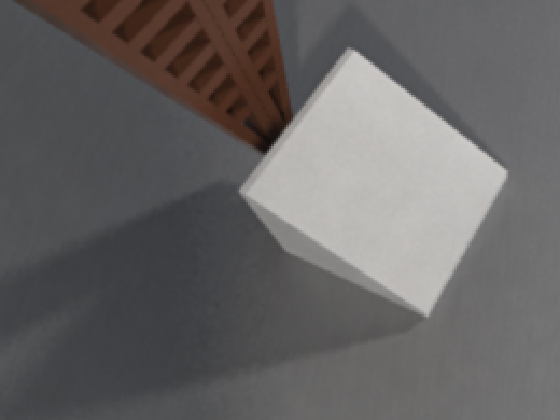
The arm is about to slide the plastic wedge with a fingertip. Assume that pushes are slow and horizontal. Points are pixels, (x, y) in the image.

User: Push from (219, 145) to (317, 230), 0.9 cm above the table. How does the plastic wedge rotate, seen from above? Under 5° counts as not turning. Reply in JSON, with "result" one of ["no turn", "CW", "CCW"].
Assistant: {"result": "CCW"}
